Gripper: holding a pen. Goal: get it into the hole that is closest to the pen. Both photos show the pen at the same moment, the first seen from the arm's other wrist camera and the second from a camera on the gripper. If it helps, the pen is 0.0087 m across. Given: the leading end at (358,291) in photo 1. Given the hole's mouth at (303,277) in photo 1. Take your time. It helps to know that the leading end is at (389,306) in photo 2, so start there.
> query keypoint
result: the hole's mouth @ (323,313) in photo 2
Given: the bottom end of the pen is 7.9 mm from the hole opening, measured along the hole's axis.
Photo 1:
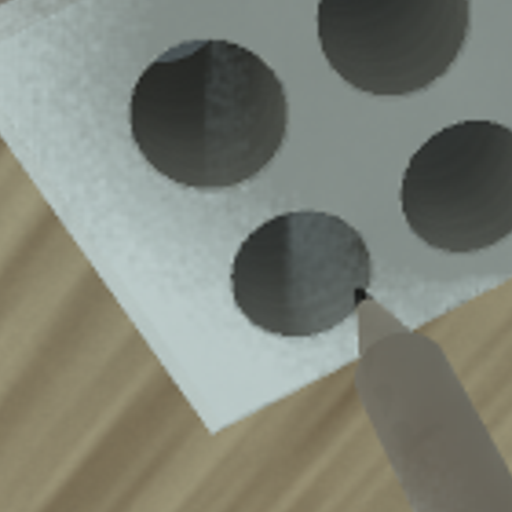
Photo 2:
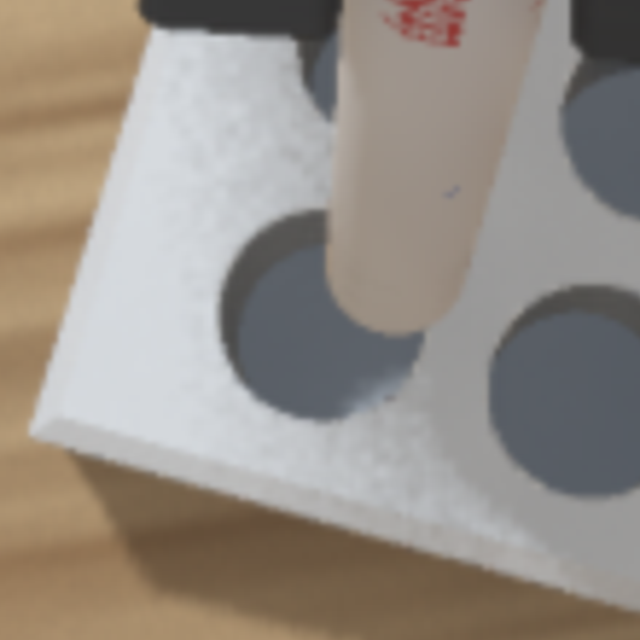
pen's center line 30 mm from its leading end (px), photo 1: (442,454)
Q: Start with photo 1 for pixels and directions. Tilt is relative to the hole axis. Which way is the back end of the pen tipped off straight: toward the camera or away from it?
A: The back end is tipped toward the camera.
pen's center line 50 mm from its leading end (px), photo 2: (416,152)
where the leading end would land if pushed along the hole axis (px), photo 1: (337,248)
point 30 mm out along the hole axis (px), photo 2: (308,276)
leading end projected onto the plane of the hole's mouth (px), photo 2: (390,315)
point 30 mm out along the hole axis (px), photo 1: (385,456)
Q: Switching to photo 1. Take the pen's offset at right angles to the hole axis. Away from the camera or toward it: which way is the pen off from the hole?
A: toward
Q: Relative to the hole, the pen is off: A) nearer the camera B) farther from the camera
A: A
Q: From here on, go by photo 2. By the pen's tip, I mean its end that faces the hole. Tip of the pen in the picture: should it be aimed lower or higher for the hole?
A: higher
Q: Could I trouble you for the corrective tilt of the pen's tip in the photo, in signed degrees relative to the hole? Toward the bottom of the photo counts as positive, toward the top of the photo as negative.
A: -5°
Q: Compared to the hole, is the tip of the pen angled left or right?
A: Left.
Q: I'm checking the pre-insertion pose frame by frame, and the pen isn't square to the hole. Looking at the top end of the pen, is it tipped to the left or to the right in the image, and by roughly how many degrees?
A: To the right, about 2°
